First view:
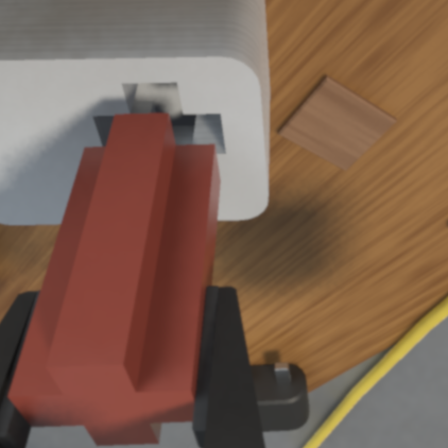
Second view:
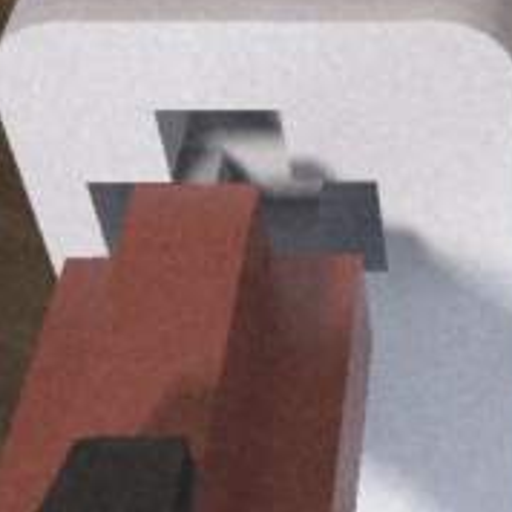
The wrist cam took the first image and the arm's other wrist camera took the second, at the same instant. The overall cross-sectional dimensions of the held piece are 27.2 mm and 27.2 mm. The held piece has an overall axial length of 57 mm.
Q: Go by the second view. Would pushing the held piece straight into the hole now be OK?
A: Yes. It's lined up and straight, so slide it straight in.
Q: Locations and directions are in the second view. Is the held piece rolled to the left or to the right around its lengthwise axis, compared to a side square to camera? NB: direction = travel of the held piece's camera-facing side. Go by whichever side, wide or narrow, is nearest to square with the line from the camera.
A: Left
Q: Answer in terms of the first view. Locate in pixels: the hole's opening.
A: (161, 135)
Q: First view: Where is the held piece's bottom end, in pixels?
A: (154, 164)
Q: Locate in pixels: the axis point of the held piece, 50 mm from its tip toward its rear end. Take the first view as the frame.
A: (116, 370)
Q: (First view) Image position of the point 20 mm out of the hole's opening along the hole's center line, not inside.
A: (149, 197)
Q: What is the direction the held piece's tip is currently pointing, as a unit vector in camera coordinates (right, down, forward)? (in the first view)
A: [-0.04, -0.76, 0.65]
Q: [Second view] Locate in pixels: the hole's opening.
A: (242, 228)
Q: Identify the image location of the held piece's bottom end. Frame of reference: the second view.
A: (224, 299)
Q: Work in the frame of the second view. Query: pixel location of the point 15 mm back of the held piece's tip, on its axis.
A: (200, 413)
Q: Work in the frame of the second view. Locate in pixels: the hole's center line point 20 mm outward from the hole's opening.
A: (213, 371)
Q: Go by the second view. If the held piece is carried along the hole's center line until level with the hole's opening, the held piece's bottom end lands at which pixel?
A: (238, 229)
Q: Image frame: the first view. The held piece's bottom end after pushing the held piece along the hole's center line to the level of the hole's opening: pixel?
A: (160, 134)
